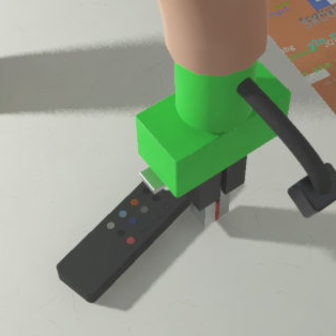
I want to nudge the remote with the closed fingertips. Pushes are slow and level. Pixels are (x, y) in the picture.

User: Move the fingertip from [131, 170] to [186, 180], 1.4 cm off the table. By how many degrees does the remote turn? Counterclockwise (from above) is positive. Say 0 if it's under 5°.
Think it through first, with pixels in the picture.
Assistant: In the picture, it goes mostly right.
The center of mass is at [136, 223].
The push's line passes above the center of mass.
Pushing right, above the center of mass, turns it clockwise.
Answer: -24
